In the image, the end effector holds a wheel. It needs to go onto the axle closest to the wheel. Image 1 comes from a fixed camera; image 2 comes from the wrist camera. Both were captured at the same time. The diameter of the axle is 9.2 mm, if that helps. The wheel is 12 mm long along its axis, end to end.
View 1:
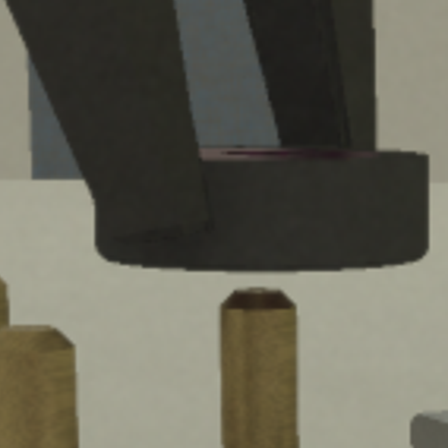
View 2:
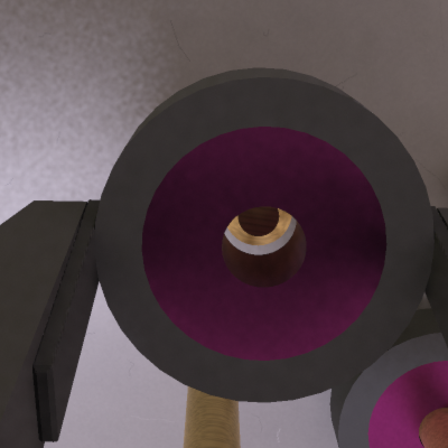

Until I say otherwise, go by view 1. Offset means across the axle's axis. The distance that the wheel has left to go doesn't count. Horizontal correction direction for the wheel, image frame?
left

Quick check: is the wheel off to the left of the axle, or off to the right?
It's off to the right.

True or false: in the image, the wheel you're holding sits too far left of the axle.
False
